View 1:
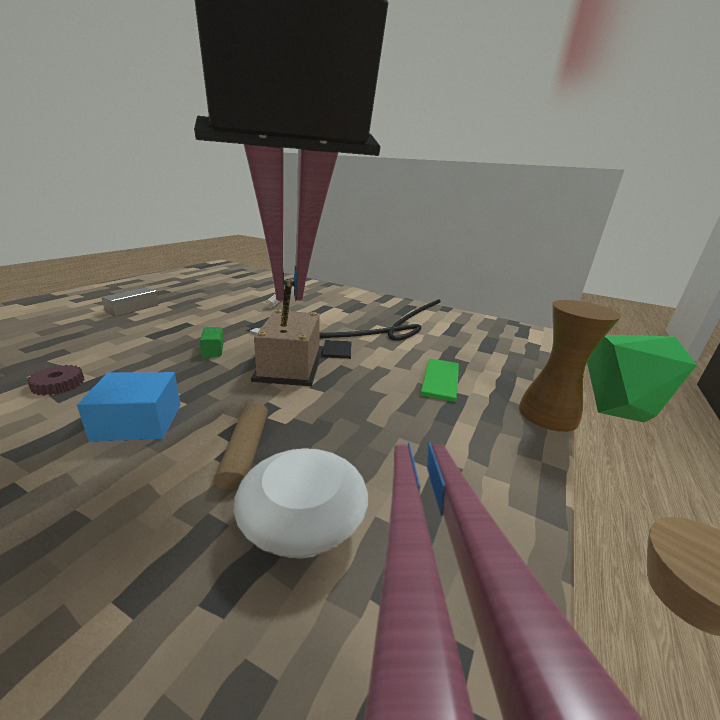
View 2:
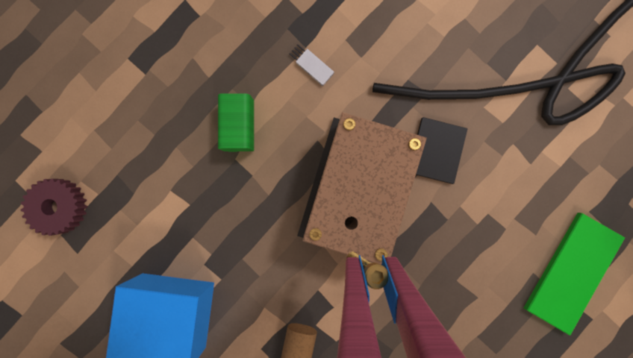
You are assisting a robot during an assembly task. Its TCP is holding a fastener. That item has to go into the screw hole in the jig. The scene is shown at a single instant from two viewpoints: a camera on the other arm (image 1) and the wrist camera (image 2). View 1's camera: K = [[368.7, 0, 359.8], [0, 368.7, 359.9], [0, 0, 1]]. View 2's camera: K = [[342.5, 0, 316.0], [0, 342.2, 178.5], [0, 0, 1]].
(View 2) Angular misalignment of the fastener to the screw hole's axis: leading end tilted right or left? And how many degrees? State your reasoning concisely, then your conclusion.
Leading end at (352, 257)
30 mm back along its center line: (370, 271)
If it were straight, that would be at (359, 273)
The difference has a component of 10.3 px right
At about 2.51 px/mm, that's 10.3 / 2.51 = 4.1 mm
Its tail end leans asin(4.1 / 30) = 8° that way, so its leading end points left
Final answer: 8 deg left
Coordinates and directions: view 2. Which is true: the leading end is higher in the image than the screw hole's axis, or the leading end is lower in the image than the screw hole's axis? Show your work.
Leading end at (352, 257), screw hole at (351, 223)
Gap along the axis ≈ 11.6 mm
Pushed straight in, it lands at (350, 253)
Its miss has a component of 30.1 px down in the image
Scale that way ≈ 1.93 px/mm
Offset = 30.1 / 1.93 = 15.6 mm
Final answer: Lower
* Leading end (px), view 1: (283, 325)
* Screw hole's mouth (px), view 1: (283, 331)
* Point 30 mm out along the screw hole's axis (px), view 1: (282, 299)
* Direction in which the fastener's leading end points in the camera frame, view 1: [-0.19, 0.90, 0.40]
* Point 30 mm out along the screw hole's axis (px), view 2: (358, 230)
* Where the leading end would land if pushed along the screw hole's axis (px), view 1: (284, 338)
